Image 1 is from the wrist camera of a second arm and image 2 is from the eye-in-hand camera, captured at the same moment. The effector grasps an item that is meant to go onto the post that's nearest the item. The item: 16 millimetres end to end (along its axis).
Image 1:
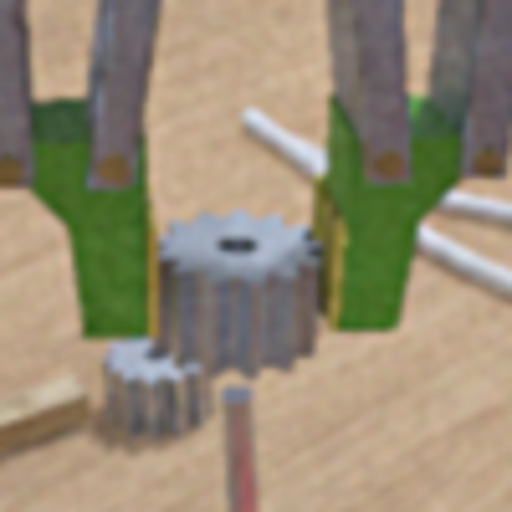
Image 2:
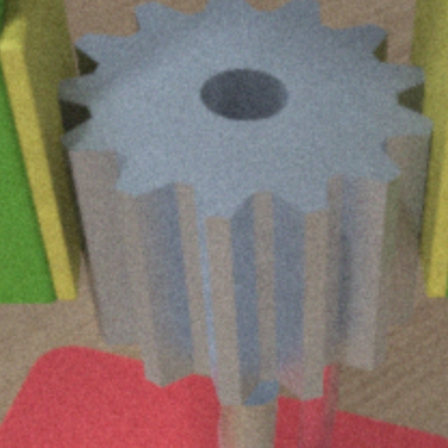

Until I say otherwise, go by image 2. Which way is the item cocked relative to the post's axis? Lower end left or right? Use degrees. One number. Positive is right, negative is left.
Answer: +4.4
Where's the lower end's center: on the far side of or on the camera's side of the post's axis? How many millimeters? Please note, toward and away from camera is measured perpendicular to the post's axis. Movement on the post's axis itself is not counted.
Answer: 0.0 mm
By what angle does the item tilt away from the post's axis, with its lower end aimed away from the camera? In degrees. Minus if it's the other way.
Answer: +0.6
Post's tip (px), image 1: (237,394)
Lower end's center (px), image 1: (234,337)
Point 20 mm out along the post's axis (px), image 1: (231,286)
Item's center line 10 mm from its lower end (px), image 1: (236,282)
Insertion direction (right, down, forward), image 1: [0.06, 0.84, 0.53]
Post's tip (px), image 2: (249,384)
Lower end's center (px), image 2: (253,288)
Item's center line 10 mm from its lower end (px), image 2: (248,178)
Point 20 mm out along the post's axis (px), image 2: (259,186)
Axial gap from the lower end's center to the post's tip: 10.7 mm
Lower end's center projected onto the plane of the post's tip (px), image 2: (248,384)
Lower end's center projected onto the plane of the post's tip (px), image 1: (237,394)
